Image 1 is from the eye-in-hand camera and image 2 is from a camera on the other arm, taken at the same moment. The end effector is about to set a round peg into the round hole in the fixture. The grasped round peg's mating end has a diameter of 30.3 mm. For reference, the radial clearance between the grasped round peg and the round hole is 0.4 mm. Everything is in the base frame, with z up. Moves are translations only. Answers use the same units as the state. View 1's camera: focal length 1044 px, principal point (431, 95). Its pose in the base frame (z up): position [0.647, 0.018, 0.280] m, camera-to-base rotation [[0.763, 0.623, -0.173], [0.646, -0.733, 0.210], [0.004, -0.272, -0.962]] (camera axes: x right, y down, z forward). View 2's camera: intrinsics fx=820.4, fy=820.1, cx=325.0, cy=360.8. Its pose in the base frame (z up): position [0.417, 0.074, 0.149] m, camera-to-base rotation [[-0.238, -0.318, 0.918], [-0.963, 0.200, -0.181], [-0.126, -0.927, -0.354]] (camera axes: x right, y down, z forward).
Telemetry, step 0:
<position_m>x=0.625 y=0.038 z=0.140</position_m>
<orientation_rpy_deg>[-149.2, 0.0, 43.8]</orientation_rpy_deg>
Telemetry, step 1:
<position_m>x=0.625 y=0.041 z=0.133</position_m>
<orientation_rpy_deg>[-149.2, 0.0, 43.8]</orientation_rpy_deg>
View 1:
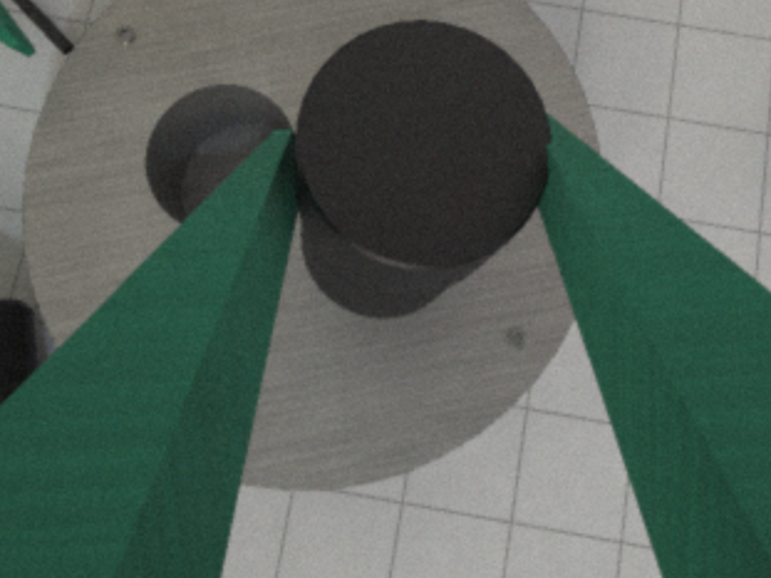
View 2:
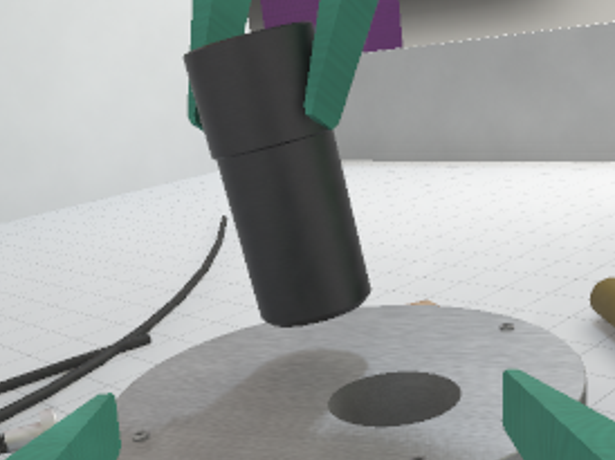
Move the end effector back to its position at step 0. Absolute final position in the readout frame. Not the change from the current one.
x=0.625 y=0.038 z=0.140

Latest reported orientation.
[-149.2, 0.0, 43.8]

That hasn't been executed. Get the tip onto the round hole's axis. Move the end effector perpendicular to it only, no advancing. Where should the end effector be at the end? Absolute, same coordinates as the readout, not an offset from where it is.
x=0.588 y=0.033 z=0.133
